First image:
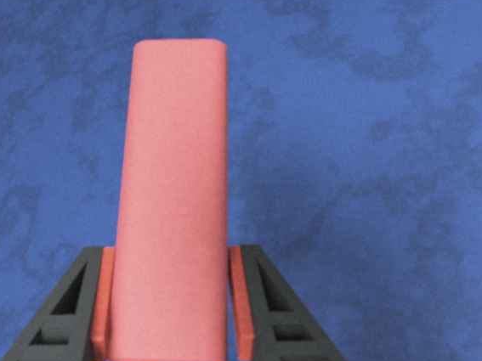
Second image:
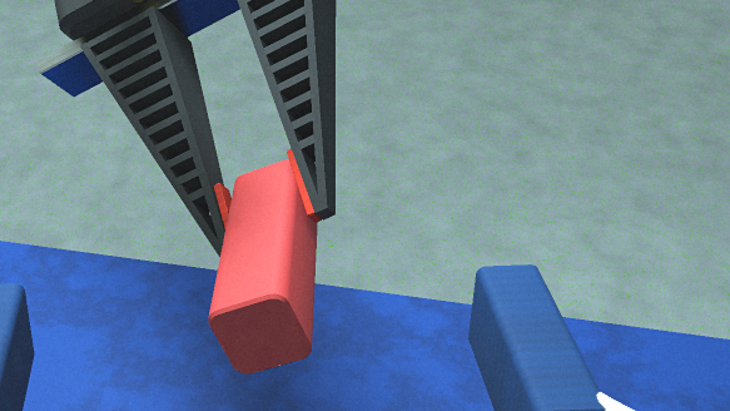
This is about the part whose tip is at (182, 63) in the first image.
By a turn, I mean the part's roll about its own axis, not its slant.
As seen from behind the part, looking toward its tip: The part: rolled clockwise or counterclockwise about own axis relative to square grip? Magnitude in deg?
counterclockwise, 5°
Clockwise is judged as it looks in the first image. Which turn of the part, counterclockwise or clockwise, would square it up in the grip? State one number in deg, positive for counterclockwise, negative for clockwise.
-5
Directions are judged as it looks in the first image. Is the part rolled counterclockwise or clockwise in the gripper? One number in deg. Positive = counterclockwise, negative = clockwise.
+5
